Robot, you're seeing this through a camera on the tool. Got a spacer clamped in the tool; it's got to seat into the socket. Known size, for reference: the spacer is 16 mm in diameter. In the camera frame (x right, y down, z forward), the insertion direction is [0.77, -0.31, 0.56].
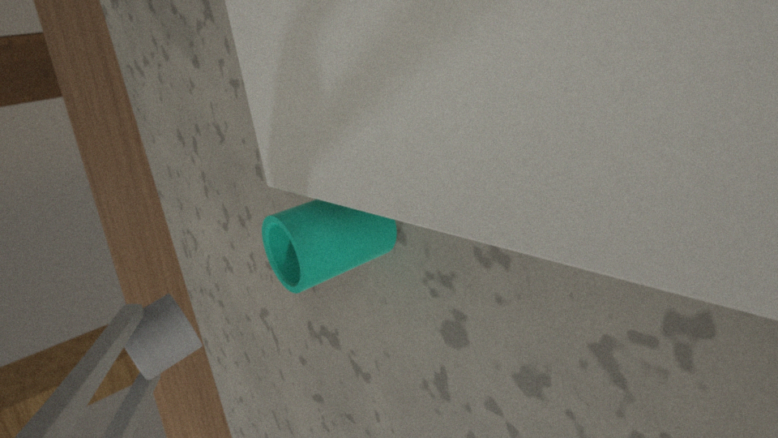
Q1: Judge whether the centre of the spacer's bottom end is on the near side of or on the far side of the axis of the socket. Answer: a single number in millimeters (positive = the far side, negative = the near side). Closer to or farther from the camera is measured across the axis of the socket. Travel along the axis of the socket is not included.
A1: 14.3

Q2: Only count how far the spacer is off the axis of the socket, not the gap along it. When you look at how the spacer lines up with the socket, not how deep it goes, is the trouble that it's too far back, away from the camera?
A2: Yes

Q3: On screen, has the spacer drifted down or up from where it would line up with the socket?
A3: Down

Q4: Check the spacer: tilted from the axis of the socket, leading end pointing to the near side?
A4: yes

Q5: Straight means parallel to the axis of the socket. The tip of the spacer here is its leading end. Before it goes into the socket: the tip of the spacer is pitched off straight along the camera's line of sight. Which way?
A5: Toward the lens

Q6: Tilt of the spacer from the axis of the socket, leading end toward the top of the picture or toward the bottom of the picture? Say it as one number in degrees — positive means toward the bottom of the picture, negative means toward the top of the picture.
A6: -9

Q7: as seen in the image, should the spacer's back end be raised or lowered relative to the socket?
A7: it should be raised.
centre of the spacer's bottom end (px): (185, 319)
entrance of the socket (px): (282, 254)
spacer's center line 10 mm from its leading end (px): (148, 342)
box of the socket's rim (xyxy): [266, 225, 298, 284]
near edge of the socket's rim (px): (293, 249)
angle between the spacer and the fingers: 50°
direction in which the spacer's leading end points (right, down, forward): [0.76, -0.48, 0.44]
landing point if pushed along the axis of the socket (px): (272, 282)
